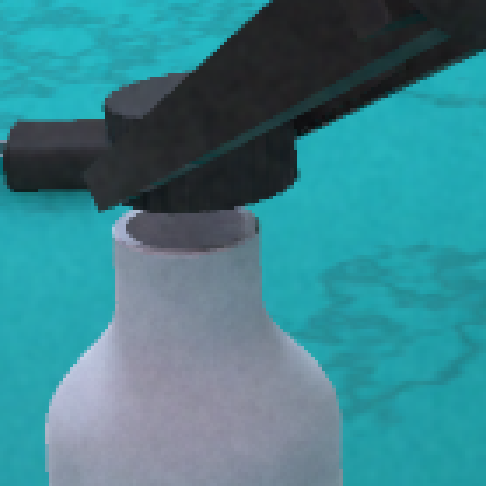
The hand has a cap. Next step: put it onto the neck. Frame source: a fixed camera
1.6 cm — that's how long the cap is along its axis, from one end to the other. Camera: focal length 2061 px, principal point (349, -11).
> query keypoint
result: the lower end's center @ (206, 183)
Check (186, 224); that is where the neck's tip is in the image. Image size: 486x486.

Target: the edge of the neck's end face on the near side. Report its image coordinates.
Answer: (187, 252)
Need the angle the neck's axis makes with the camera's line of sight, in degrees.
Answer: 67°
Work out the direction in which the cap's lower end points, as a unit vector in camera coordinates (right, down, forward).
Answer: [0.08, 0.97, 0.21]
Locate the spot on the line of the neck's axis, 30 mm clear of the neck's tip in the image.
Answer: (180, 58)
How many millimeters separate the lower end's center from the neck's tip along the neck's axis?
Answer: 8.7 mm
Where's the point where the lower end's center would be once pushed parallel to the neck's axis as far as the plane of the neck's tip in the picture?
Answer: (207, 231)
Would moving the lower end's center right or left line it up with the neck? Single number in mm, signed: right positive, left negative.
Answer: -3.6
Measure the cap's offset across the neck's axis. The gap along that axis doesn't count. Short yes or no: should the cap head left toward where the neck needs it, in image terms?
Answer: Yes
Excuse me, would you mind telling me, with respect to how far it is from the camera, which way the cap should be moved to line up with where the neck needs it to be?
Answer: Farther from the camera
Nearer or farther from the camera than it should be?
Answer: nearer
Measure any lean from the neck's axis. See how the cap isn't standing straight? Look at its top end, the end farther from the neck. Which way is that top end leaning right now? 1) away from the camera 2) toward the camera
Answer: 1
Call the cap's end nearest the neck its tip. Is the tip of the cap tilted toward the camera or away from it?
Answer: toward
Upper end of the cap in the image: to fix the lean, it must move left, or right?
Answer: right
